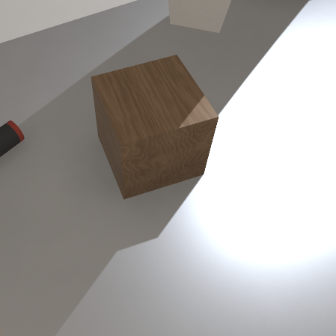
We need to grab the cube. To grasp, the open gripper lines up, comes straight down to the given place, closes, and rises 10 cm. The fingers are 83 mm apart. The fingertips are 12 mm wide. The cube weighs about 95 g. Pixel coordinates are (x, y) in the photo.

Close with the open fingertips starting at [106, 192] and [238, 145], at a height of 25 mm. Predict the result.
It's held firmly, and lifts cleanly.
